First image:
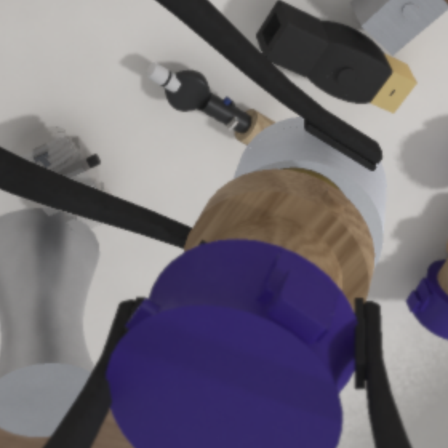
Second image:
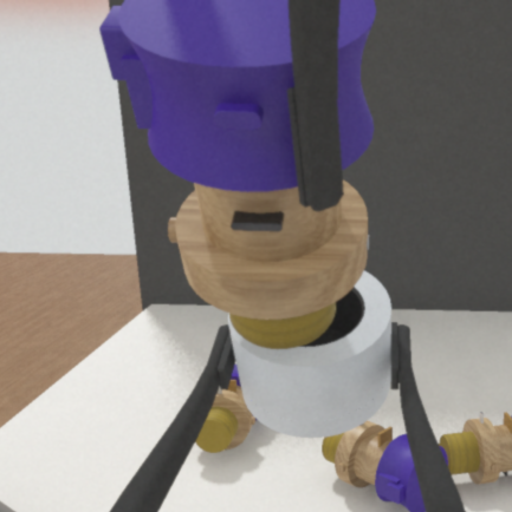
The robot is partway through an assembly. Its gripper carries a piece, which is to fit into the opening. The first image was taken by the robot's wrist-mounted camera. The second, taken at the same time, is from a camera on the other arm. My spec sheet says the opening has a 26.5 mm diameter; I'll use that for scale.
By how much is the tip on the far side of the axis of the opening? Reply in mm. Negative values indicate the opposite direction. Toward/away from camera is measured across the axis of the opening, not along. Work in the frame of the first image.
-7.3
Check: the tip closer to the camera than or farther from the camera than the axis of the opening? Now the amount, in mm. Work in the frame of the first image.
7.3 mm closer
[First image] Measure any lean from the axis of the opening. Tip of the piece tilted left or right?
Right
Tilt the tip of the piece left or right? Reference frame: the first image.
Left
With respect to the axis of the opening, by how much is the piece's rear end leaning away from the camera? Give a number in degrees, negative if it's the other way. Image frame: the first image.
0
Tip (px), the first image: (299, 214)
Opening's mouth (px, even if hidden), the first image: (300, 235)
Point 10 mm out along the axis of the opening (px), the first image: (296, 256)
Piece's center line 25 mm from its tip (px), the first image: (279, 266)
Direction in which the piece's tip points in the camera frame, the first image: [0.15, -0.54, 0.83]
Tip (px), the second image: (283, 312)
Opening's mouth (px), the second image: (310, 308)
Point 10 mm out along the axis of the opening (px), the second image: (307, 277)
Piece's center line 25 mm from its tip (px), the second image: (274, 233)
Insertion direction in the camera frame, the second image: [0.00, 0.74, 0.67]
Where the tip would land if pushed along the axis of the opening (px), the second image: (284, 319)
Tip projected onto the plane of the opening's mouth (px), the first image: (300, 209)
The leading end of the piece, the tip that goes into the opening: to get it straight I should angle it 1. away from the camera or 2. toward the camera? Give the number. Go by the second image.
2
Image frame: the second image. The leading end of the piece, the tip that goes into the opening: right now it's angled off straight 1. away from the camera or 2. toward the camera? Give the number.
1
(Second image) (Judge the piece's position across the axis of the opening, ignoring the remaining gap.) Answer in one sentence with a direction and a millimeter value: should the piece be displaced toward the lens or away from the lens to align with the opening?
It should be displaced 3.1 mm away from the lens.
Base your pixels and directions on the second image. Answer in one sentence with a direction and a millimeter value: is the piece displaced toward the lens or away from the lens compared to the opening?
It is displaced 3.1 mm toward the lens.
